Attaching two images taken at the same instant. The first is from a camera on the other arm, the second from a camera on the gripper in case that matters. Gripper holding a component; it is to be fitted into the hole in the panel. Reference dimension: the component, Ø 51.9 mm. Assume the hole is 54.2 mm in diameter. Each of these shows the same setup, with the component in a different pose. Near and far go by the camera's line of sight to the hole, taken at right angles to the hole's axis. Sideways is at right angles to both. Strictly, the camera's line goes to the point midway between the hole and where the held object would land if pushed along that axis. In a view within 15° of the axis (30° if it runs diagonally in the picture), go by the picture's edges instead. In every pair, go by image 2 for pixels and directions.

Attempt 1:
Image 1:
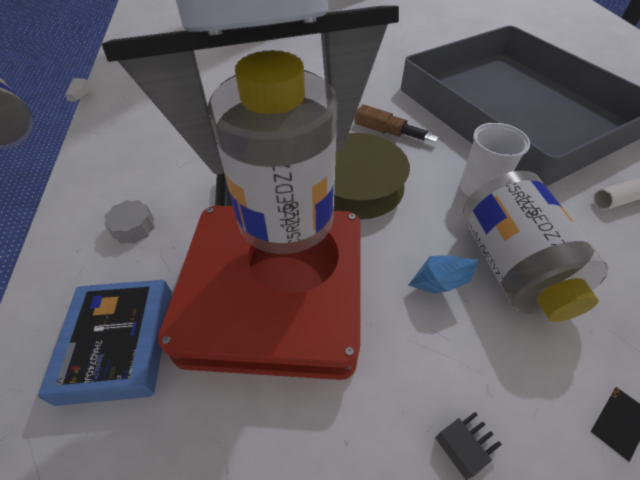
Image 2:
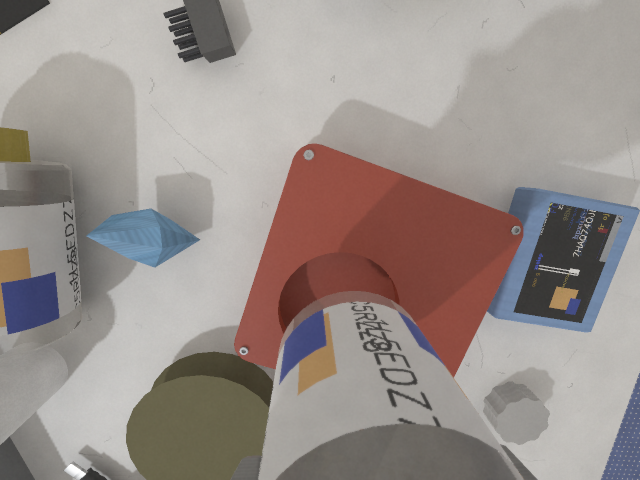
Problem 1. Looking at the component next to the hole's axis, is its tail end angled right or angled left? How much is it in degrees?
0.0°
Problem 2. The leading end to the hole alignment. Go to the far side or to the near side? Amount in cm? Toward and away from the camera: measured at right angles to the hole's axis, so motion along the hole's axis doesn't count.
0.45 cm to the near side
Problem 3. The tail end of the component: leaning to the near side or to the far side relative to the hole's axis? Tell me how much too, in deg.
0.0°

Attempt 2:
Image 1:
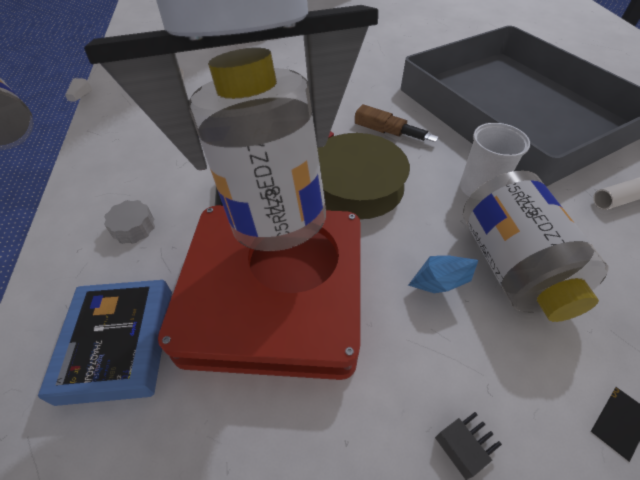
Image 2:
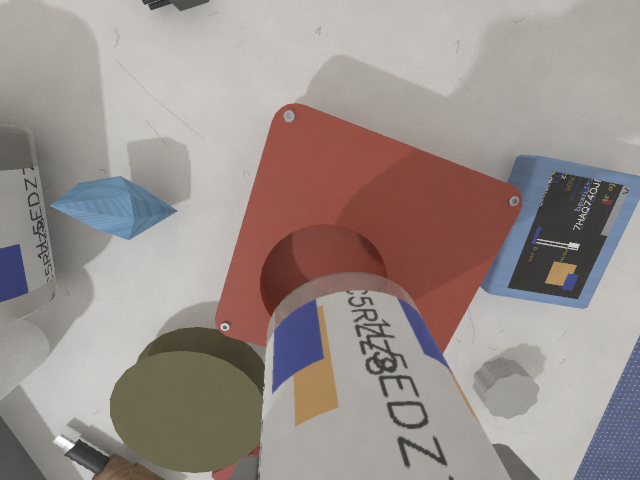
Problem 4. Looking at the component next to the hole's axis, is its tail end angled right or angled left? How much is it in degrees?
2.1° right
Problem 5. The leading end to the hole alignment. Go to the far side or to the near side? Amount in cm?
0.49 cm to the near side
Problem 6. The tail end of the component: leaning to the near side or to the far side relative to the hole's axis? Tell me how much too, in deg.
12.4° to the far side

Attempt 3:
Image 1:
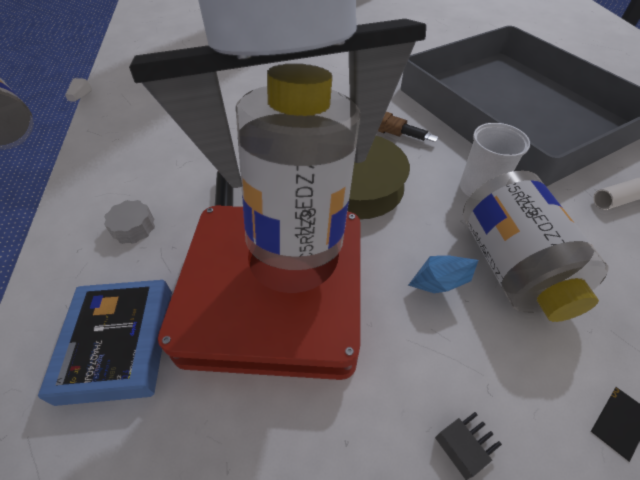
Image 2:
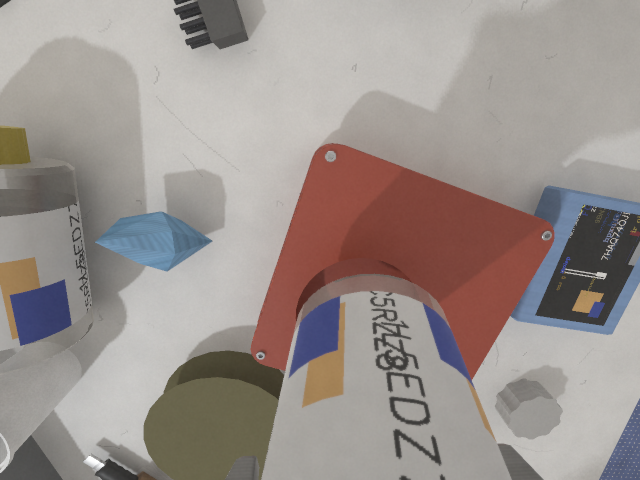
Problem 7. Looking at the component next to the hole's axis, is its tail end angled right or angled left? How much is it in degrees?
9.4° left
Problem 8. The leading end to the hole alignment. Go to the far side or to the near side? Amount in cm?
0.79 cm to the far side
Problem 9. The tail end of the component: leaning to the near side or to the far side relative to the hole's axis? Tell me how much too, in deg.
7.3° to the far side

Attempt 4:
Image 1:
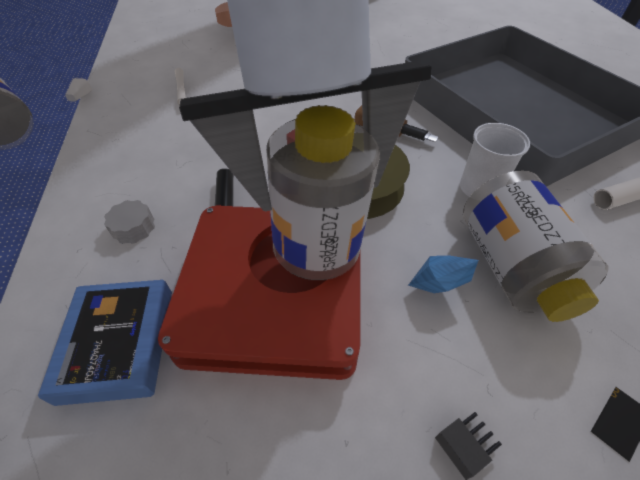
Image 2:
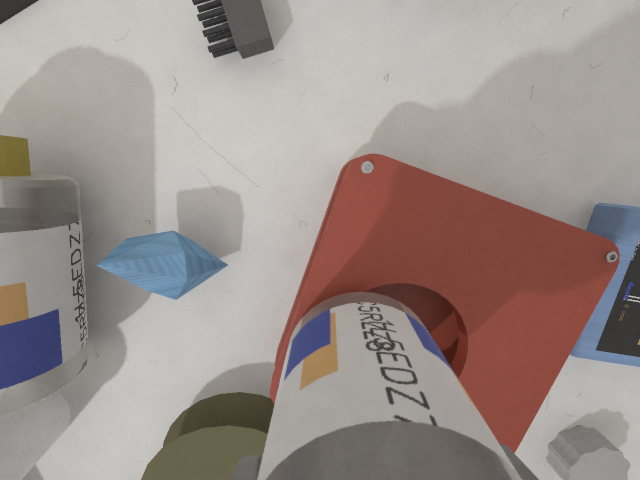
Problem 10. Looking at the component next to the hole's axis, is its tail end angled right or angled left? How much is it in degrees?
3.2° left

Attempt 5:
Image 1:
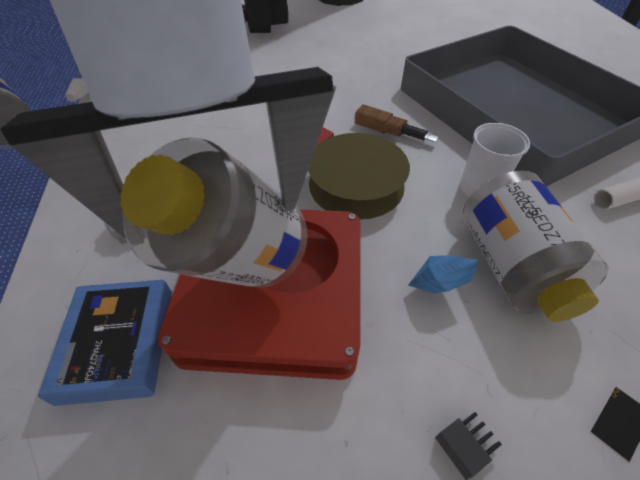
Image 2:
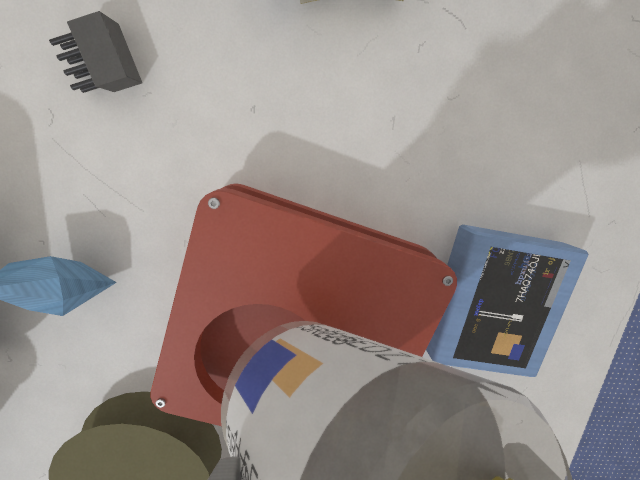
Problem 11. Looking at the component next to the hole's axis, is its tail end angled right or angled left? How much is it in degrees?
21.1° right
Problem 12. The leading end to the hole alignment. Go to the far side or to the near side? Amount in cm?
0.46 cm to the far side
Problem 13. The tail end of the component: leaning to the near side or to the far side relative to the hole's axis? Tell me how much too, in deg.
24.4° to the near side

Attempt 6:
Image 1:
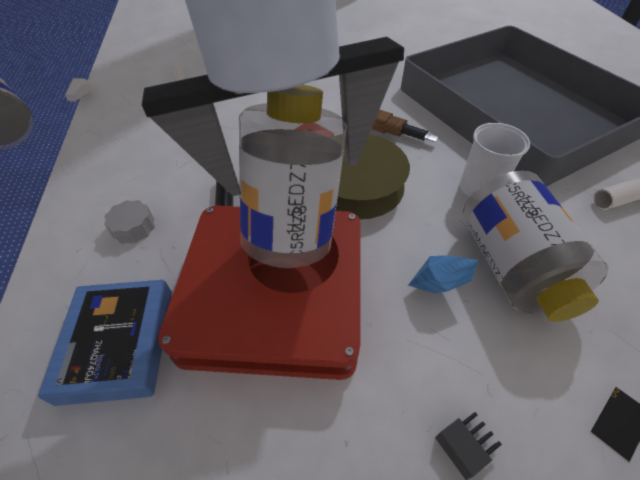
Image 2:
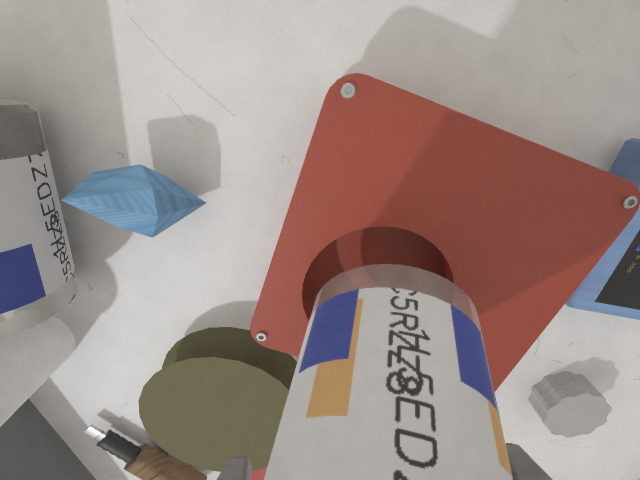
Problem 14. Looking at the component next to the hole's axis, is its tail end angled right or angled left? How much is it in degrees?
15.1° left
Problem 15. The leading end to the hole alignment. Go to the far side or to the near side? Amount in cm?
0.26 cm to the near side
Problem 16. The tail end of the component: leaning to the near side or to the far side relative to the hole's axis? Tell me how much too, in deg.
12.8° to the far side
